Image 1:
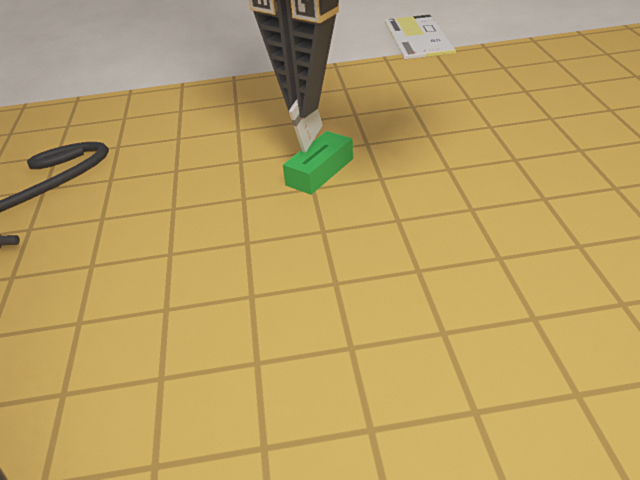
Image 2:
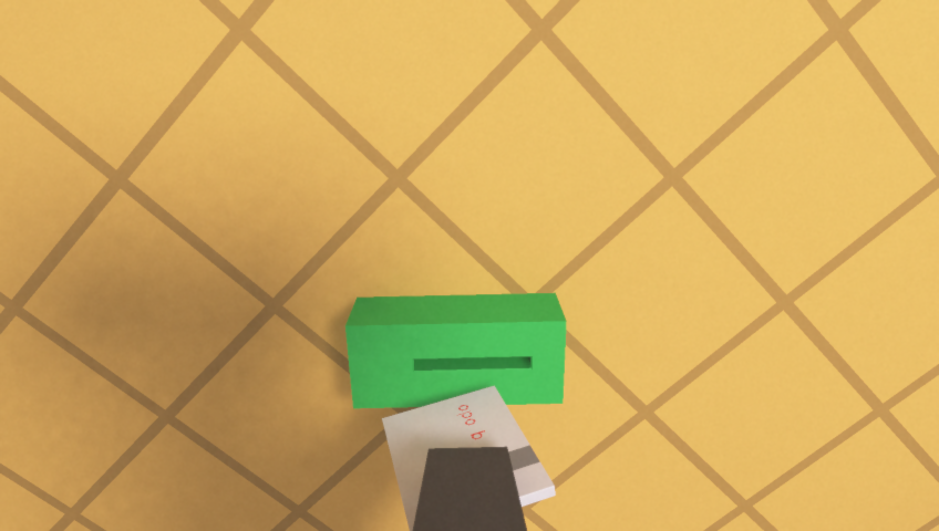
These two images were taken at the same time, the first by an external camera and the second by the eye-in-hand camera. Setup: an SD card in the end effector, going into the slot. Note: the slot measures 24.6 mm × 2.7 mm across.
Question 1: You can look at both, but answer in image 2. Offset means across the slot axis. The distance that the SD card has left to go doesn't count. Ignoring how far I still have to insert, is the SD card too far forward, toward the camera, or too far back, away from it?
It's too far back.
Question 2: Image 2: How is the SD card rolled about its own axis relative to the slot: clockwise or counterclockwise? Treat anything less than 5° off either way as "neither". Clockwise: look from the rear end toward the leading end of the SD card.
Counterclockwise
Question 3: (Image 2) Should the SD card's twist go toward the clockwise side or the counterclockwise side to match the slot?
clockwise
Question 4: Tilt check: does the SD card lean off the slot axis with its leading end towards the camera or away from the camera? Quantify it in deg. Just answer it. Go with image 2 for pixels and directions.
0°
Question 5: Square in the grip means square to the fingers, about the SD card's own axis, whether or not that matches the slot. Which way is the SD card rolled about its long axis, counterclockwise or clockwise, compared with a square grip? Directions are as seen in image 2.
Counterclockwise
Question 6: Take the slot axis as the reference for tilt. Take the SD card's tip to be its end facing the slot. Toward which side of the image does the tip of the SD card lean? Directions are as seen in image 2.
Left
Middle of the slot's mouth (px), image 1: [315, 153]
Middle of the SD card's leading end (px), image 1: [312, 138]
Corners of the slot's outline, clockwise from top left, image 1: [301, 162], [325, 143], [329, 144], [305, 164]
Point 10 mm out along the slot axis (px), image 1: [314, 139]
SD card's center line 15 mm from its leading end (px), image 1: [306, 120]
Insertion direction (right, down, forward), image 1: [0.07, 0.76, 0.64]
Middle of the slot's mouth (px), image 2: [472, 364]
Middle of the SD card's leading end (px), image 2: [439, 405]
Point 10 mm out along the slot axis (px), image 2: [473, 390]
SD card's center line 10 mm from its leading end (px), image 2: [451, 433]
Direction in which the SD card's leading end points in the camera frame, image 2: [-0.27, -0.33, 0.90]
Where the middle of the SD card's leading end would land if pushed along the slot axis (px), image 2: [440, 392]
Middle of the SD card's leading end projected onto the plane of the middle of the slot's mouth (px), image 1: [313, 145]
